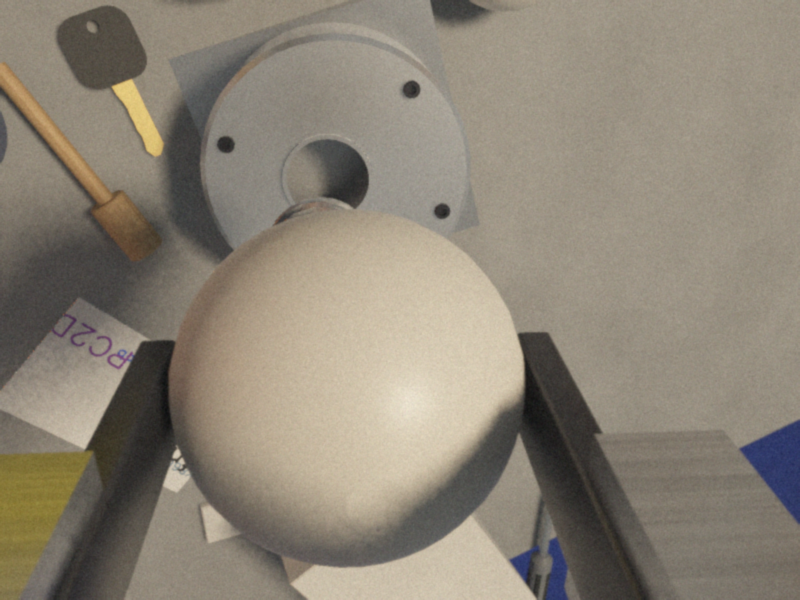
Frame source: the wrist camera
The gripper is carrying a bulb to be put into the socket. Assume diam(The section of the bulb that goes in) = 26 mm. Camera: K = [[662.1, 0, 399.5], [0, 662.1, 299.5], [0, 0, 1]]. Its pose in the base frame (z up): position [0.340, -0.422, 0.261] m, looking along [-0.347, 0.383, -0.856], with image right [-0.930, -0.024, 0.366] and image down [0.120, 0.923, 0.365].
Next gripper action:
Tilt the bulb's tail end 5° to the left, pivoting on its leading end. Shift the bulb 2 mm to the right and 4 mm further from the camera. Then push it straight in.
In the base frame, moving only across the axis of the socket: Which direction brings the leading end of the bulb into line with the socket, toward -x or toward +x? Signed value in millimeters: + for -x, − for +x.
2
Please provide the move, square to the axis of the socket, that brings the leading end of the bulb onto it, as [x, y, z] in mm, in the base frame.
[-2.3, 4.0, 0.3]
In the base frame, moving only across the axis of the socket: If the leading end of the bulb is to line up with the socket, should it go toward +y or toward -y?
+y
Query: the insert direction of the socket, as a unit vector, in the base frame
[-0.27, -0.08, -0.96]
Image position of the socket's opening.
(328,180)
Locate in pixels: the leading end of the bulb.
(319,246)
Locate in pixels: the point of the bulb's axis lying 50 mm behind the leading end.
(344,354)
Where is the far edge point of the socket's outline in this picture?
(328,218)
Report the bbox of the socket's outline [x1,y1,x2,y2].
[286, 139, 368, 218]
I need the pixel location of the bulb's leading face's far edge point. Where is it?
(320,290)
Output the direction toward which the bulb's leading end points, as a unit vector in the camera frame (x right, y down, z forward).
[-0.19, -0.44, 0.88]
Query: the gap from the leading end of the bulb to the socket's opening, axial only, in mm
66 mm
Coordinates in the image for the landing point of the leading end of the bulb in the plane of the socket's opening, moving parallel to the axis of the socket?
(321,168)
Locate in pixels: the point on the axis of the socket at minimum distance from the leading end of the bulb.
(329,262)
